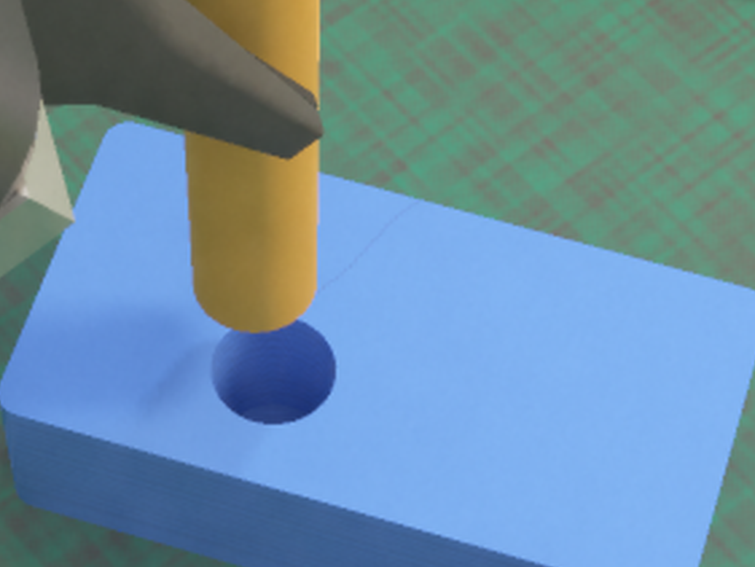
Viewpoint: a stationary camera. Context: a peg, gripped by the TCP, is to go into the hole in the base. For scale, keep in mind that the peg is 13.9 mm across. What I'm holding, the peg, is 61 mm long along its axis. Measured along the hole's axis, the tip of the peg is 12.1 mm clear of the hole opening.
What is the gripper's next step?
Tilt the peg's top 4° to the near side, pivoting on its lower end. Move the peg 2 mm right and 4 mm to the near side. Then guide it straight in.
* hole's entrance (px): (273, 369)
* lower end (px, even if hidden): (255, 287)
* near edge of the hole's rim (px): (274, 424)
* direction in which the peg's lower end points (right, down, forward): [-0.01, 0.52, 0.85]
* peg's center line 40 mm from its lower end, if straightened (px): (251, 74)
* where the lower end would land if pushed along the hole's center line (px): (256, 341)
